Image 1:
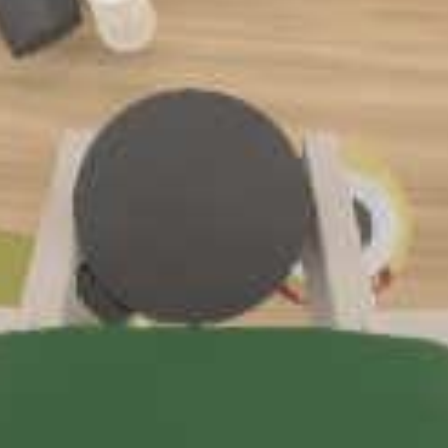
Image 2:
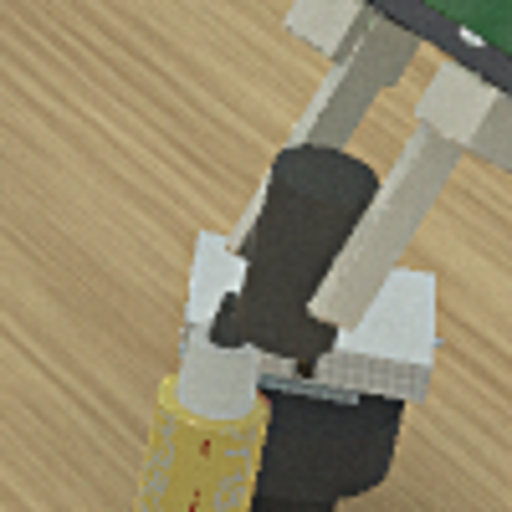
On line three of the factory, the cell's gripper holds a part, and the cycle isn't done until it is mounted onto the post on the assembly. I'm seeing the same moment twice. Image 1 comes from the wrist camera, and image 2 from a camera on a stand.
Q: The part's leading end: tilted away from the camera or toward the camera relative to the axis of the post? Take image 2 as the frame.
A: Away
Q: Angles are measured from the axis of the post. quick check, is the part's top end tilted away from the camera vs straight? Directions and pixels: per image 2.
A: no
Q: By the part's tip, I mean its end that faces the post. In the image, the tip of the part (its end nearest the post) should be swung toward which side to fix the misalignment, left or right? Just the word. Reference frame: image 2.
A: right
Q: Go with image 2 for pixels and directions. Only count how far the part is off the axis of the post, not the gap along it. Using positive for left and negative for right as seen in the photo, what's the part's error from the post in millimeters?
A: -9.9 mm
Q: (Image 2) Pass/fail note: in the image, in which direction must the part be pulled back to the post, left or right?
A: Left
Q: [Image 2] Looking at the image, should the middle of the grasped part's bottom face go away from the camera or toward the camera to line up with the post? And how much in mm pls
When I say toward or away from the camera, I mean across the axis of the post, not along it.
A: Away, 11.7 mm
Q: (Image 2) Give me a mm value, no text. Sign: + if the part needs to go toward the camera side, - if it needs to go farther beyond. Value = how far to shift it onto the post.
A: -11.7
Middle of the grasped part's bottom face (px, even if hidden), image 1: (210, 211)
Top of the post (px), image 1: (350, 226)
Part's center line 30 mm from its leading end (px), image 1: (193, 207)
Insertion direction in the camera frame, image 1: [-0.04, 0.26, 0.97]
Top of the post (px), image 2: (234, 298)
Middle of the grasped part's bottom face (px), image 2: (284, 330)
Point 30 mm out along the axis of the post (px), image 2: (264, 154)
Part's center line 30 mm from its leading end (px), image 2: (322, 188)
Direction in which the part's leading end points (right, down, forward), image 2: [-0.20, 0.85, 0.49]
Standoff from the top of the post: 2.3 mm
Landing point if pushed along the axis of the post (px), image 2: (282, 341)
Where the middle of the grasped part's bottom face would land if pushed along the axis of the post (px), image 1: (209, 211)
